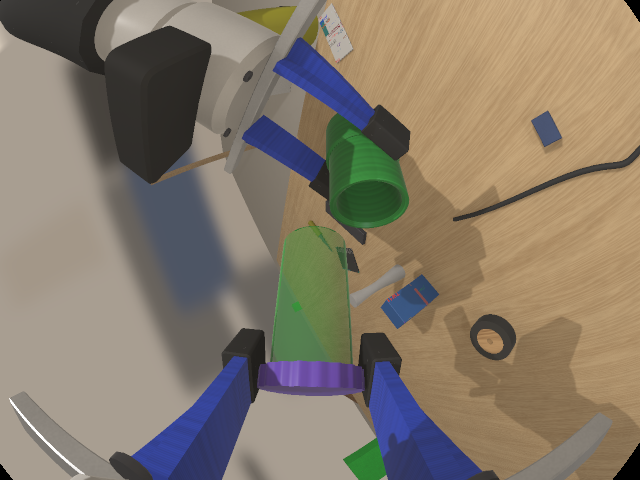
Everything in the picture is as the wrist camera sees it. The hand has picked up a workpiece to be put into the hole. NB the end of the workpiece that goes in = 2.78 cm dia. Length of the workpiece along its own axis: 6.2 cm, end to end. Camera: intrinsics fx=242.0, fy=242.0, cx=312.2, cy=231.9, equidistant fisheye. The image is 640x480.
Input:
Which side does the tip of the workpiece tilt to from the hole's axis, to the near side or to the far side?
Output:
far side
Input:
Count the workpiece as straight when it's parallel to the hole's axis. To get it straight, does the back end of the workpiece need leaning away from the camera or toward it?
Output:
Away from the camera
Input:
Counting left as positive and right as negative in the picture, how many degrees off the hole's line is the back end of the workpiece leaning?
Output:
-2°
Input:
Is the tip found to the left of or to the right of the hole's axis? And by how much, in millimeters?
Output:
left, 25.0 mm
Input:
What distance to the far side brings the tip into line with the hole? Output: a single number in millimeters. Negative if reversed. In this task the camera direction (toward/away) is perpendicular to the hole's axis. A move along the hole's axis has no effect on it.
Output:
-11.7
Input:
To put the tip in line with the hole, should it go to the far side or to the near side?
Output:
near side
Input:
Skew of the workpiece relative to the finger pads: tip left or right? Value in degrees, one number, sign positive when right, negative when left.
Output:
0
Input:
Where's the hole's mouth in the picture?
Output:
[369, 207]
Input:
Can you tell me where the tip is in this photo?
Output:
[314, 246]
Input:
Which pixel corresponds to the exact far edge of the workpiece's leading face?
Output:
[317, 262]
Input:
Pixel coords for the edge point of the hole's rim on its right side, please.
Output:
[402, 206]
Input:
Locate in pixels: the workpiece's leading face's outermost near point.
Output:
[311, 226]
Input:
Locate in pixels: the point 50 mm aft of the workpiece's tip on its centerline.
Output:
[311, 358]
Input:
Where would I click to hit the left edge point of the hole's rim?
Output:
[336, 208]
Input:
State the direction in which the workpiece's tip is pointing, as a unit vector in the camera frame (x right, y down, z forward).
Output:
[0.03, -0.73, 0.68]
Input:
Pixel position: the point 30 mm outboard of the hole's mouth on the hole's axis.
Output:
[376, 271]
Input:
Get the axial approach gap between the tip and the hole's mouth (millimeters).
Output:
11.8 mm
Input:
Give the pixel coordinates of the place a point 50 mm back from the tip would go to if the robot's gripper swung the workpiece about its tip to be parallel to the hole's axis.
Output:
[310, 361]
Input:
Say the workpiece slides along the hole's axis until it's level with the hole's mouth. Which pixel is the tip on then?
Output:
[315, 224]
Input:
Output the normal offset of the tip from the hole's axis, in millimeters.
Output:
27.6 mm
